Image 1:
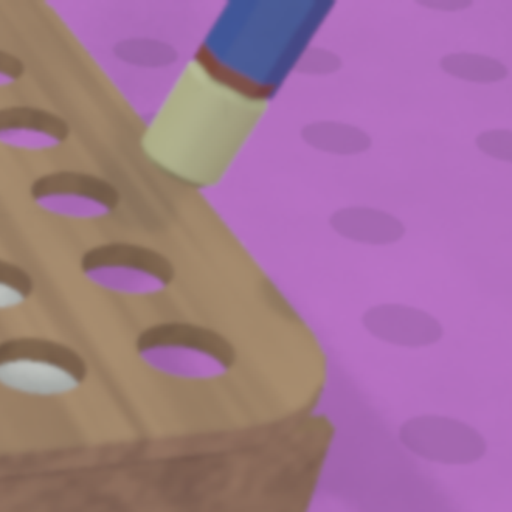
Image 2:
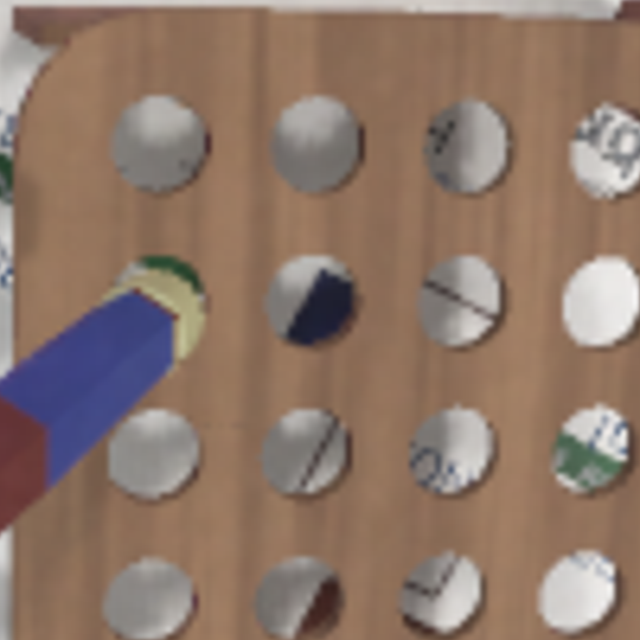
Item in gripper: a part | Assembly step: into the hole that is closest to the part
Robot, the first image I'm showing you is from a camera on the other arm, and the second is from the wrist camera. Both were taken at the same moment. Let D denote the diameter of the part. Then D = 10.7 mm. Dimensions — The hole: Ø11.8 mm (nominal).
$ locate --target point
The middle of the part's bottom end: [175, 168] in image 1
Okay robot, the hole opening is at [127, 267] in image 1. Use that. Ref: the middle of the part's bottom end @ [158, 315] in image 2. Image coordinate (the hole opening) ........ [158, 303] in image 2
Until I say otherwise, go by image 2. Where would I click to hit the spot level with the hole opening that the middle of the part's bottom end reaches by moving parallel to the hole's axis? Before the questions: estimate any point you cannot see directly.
[138, 290]
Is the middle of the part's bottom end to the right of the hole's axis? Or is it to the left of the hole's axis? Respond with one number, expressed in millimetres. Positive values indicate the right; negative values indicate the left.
-3
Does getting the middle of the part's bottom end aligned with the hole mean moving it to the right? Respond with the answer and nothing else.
yes
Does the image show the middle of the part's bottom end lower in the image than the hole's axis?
no
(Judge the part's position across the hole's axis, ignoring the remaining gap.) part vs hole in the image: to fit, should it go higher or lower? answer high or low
low
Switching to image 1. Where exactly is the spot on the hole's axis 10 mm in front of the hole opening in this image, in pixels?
[143, 197]
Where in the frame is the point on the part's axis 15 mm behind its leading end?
[246, 56]
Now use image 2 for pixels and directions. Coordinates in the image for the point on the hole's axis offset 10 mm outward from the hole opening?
[173, 320]
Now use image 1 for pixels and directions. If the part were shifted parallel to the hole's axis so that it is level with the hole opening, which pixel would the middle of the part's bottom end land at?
[150, 272]
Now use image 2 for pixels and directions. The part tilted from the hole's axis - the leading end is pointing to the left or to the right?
right
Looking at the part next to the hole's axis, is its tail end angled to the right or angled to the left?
left
